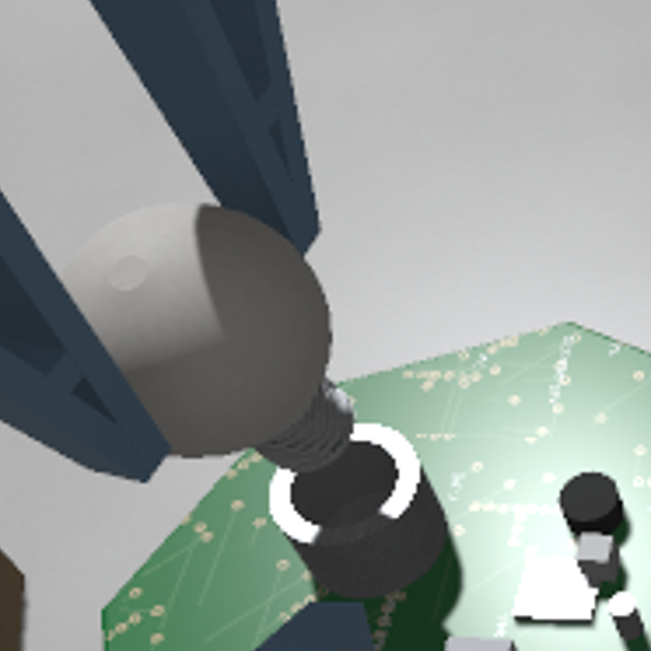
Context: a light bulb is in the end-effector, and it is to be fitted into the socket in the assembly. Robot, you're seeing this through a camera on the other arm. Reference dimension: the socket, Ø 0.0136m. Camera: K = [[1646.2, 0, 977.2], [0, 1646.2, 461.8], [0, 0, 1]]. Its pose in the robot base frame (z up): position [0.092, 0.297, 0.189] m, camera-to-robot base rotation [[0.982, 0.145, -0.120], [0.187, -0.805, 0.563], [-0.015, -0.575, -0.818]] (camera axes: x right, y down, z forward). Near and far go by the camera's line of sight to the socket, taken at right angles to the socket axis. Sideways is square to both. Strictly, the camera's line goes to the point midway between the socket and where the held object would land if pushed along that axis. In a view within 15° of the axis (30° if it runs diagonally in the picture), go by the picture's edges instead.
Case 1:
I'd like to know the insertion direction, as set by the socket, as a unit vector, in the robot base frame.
[0.00, 0.00, -1.00]
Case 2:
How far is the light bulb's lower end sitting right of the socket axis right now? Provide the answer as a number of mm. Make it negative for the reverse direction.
-0.4
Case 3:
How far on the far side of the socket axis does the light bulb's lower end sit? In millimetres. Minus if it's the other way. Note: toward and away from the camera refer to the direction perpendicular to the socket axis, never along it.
-0.5
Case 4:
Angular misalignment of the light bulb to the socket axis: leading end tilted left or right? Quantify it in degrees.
10 degrees right
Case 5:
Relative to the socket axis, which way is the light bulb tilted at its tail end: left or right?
left
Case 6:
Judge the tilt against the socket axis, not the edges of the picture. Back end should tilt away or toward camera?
away
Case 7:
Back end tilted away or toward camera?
toward
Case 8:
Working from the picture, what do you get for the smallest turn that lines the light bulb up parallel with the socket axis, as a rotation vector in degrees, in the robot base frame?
[-15, -1, 0]
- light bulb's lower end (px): (308, 428)
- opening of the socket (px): (344, 483)
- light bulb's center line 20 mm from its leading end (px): (229, 360)
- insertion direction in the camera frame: [0.01, 0.58, 0.82]
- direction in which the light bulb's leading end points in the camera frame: [0.05, 0.35, 0.93]
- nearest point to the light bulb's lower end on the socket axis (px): (310, 424)
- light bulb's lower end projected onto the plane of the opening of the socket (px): (343, 487)
